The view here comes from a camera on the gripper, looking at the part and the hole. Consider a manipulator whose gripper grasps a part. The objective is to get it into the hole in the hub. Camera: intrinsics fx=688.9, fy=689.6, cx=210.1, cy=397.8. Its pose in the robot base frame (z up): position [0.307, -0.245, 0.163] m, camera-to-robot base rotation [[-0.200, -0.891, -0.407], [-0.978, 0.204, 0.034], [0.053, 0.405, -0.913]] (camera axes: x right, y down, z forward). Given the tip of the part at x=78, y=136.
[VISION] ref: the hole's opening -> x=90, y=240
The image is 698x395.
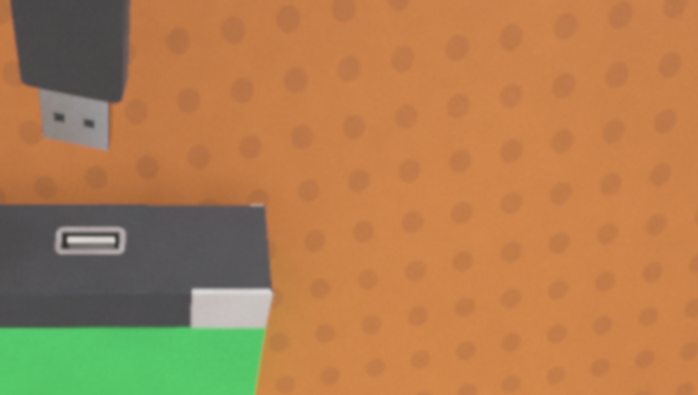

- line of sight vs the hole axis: 39°
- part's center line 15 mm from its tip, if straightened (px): x=66, y=65
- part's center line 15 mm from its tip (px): x=74, y=65
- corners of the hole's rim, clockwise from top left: x=61, y=231, x=120, y=231, x=119, y=249, x=60, y=249
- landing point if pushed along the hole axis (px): x=92, y=218

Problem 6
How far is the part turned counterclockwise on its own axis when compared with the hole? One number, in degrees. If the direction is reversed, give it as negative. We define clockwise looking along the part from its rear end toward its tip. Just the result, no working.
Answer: -9

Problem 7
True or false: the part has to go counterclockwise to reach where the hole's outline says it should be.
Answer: True.
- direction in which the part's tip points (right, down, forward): [-0.13, 0.43, 0.89]

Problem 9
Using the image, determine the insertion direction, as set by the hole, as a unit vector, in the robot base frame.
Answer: [-0.74, 0.16, -0.65]

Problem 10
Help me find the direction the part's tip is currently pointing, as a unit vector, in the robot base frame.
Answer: [-0.72, 0.25, -0.65]

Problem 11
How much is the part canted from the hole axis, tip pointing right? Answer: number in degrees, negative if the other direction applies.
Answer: -5

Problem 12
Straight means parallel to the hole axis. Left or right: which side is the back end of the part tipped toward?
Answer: Right
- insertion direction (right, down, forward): [-0.04, 0.43, 0.90]

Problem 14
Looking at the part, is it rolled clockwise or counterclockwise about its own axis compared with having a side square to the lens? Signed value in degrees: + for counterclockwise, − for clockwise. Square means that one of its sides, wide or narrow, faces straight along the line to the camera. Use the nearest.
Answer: -14

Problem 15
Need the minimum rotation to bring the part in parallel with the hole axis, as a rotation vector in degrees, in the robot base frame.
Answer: [-3, 1, 4]

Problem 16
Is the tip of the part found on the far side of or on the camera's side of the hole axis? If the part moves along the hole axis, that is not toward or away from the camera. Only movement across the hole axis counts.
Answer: far side

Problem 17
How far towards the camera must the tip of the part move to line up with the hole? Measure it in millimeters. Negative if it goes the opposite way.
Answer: 6

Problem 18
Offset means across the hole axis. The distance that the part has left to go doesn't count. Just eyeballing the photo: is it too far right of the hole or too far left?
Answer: It's too far right.

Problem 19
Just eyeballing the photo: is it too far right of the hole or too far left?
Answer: It's too far right.
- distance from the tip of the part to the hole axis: 6 mm
